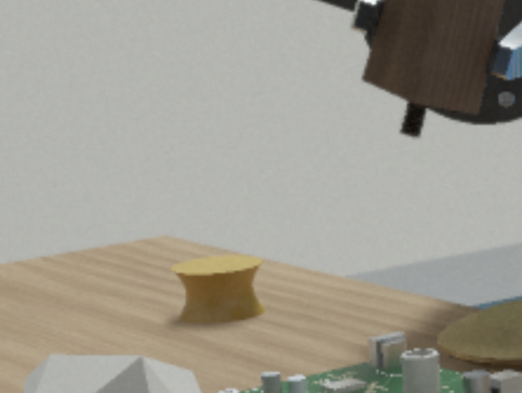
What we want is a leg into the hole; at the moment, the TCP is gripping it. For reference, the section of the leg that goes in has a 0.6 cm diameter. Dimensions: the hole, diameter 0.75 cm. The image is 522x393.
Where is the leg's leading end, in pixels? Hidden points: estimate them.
(409,135)
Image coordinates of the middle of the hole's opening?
(419,353)
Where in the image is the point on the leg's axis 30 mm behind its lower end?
(439,21)
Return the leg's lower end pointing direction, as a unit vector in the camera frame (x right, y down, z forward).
[-0.27, 0.91, 0.30]
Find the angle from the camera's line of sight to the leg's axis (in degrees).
82.2 degrees
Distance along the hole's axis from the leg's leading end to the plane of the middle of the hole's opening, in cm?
5.70 cm
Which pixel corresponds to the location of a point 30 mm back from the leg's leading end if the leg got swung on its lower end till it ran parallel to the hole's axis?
(400,17)
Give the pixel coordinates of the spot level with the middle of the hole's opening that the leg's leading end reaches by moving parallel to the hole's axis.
(426,348)
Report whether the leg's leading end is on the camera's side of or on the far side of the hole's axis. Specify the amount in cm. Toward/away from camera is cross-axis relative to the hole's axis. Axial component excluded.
Unclear from this view: probably between 0.10 cm to the far side and 1.30 cm to the far side. I'd look again from closer, or from another side.
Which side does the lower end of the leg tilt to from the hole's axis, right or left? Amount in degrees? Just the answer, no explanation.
Left, 19.2 degrees
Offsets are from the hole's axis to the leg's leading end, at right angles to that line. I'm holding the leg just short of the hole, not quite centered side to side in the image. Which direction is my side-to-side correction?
Leftward.
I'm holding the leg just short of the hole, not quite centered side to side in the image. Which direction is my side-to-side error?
Rightward.
